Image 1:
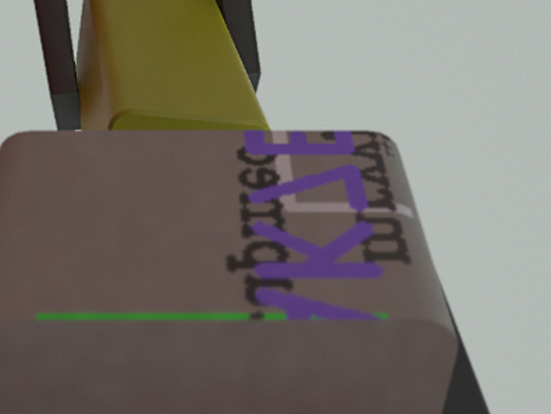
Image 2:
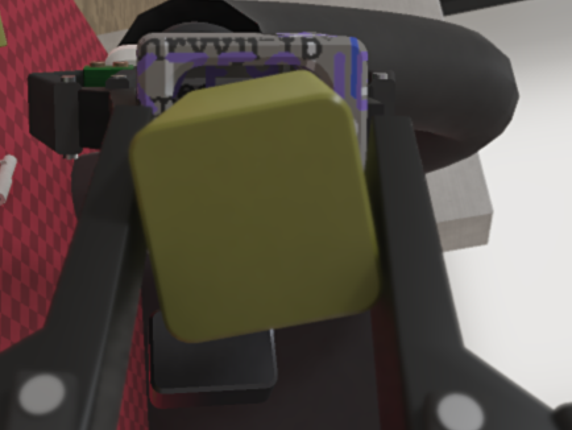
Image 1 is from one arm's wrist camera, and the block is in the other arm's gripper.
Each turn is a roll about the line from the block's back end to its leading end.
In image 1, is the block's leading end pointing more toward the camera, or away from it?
toward

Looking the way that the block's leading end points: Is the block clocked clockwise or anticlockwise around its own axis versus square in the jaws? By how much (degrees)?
anticlockwise, 13.2°
